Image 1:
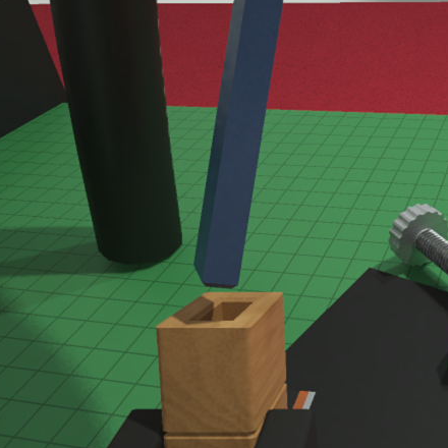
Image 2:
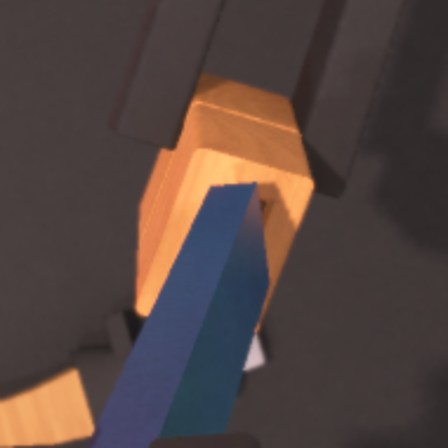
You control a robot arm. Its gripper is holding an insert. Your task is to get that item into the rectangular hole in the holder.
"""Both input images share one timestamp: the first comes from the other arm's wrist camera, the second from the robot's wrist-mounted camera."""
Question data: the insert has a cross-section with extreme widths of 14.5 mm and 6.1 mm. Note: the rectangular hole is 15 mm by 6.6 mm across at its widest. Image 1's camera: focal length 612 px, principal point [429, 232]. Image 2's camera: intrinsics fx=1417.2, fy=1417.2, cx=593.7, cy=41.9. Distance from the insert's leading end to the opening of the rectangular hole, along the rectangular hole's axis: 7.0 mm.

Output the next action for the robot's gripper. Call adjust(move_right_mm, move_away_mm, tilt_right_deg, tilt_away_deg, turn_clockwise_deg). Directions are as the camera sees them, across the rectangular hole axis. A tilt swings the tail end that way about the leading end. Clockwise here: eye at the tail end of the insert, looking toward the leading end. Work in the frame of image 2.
adjust(-2.3, 4.6, 11, 1, 26)
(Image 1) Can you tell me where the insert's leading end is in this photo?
[214, 279]
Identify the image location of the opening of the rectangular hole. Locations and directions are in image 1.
[225, 308]
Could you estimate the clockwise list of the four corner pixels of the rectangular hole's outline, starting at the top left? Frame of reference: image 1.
[194, 319], [221, 298], [253, 298], [230, 319]
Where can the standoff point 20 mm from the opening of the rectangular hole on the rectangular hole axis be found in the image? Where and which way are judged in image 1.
[220, 205]
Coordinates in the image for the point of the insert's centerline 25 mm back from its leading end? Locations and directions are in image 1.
[235, 144]
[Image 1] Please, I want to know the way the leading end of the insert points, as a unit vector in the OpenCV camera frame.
[-0.18, 0.98, 0.09]
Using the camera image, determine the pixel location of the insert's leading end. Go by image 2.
[241, 232]
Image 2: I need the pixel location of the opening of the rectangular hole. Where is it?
[225, 246]
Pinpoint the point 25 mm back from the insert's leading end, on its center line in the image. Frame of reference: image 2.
[209, 317]
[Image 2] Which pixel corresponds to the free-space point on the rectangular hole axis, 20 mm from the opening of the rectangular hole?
[231, 310]
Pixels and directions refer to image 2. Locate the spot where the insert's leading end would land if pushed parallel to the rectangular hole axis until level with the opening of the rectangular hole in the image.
[238, 212]
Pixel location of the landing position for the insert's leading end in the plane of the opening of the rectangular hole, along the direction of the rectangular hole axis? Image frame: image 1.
[216, 315]
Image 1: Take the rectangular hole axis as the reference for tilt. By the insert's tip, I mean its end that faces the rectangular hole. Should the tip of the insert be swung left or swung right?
It should be swung right.
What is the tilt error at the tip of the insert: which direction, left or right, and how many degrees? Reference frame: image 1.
Left, 11°
